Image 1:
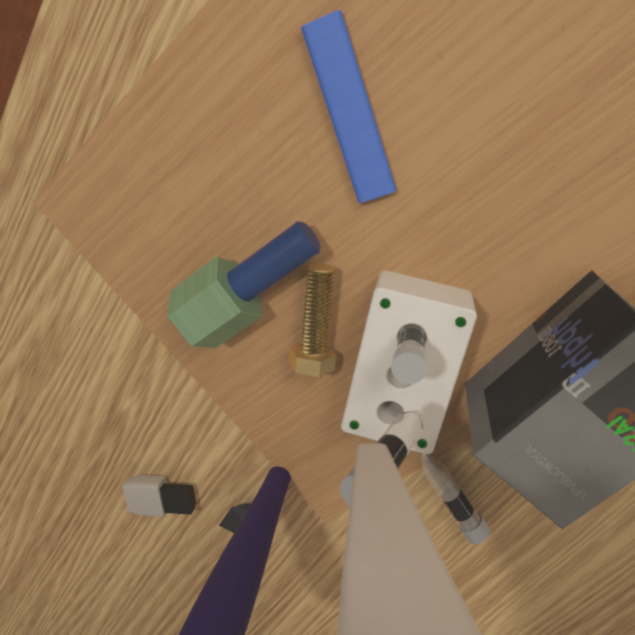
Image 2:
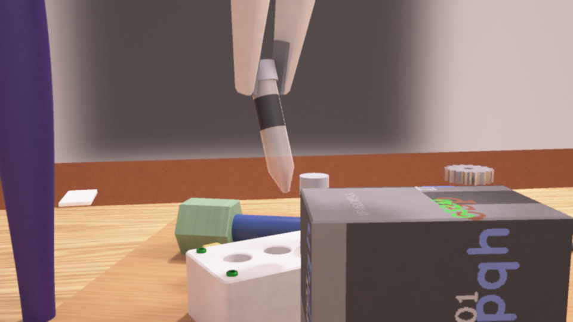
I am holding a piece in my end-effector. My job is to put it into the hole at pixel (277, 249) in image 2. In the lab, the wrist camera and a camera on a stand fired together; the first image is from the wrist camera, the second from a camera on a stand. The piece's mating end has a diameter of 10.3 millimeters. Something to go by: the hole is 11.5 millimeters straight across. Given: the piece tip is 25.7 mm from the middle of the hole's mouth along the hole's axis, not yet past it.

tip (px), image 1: (417, 413)
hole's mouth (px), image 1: (400, 376)
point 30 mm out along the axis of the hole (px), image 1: (396, 413)
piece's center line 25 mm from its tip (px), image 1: (393, 447)
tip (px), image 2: (286, 192)
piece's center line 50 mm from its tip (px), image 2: (260, 70)
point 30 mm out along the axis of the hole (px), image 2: (276, 178)
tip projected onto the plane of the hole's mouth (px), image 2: (286, 255)
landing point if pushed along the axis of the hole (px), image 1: (419, 381)
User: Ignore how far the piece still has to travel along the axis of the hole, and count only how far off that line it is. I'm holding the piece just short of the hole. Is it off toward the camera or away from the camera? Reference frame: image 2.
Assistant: It's off toward the camera.
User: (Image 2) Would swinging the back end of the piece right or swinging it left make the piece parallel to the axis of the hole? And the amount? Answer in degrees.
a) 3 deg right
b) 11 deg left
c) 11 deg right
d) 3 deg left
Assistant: c
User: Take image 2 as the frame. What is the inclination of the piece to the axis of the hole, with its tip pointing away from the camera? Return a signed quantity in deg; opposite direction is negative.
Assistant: -13
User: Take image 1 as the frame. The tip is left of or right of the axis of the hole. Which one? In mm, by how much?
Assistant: right, 7.8 mm
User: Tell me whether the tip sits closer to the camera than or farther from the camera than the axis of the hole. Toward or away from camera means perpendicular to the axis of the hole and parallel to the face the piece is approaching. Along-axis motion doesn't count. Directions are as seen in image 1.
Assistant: farther
